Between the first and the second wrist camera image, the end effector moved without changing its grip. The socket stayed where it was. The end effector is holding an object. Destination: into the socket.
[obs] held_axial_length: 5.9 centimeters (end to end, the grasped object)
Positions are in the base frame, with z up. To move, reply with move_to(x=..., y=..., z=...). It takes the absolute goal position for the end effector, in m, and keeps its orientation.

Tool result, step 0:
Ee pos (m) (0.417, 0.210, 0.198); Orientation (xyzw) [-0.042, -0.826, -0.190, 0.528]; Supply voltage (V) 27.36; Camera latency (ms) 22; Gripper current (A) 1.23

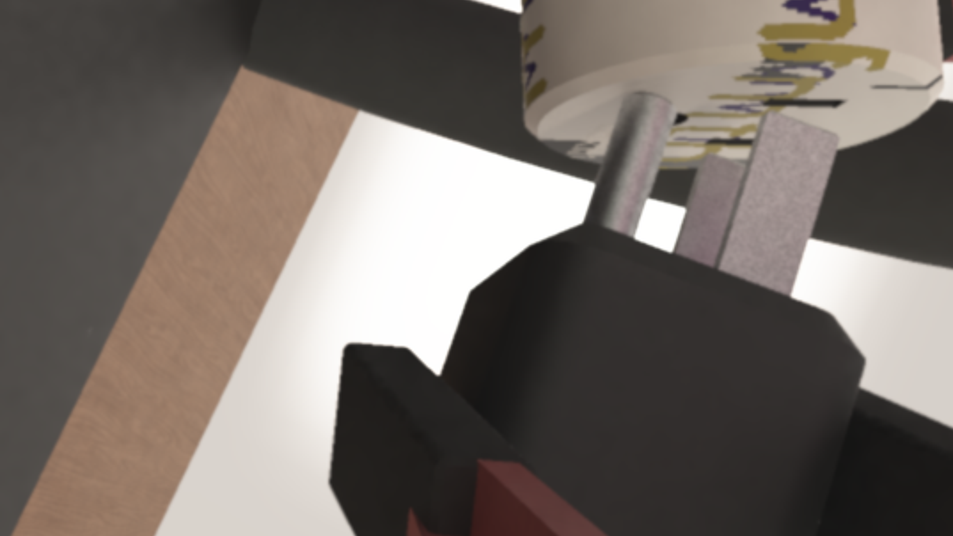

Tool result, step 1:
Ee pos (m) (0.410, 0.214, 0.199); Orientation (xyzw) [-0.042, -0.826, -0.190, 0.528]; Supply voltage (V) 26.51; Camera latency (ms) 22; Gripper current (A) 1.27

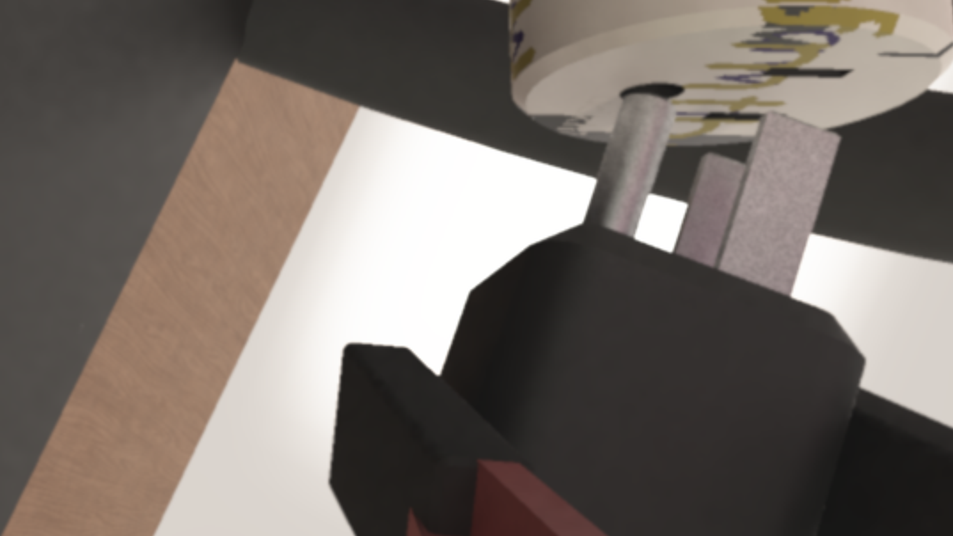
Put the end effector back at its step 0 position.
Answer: move_to(x=0.417, y=0.210, z=0.198)
